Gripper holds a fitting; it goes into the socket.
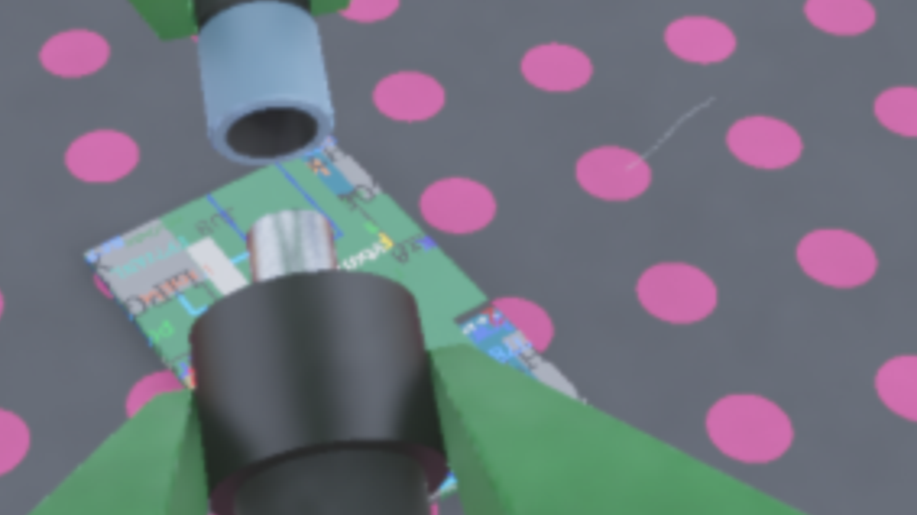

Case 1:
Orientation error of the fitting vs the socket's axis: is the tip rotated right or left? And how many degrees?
0°
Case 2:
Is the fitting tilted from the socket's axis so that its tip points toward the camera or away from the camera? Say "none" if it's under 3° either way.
none
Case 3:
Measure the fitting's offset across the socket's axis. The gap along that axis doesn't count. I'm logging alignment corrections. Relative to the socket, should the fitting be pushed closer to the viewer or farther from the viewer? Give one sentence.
It should be pushed closer to the viewer.
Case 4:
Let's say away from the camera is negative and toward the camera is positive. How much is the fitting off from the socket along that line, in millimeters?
-4.3 mm
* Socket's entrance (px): (272, 133)
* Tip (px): (288, 231)
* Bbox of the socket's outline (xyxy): [226, 107, 317, 158]
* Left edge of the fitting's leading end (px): (247, 237)
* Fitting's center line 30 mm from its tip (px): (327, 475)
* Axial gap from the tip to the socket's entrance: 10.6 mm
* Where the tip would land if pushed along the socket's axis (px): (276, 152)
